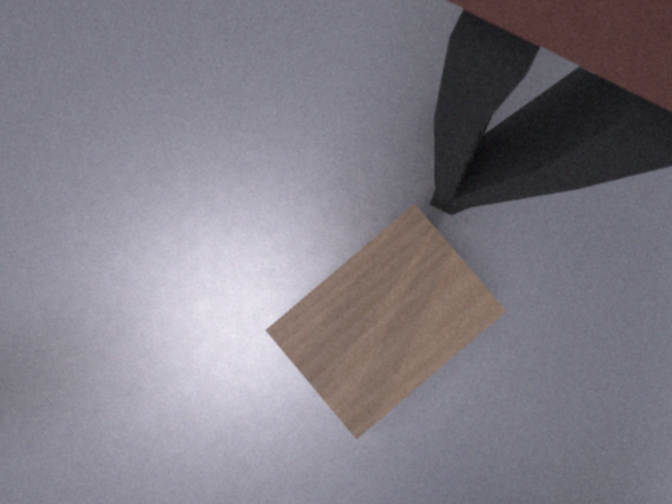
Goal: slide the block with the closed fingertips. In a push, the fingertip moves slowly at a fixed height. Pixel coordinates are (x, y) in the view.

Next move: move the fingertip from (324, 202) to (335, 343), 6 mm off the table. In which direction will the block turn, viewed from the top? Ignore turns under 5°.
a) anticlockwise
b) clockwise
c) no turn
a
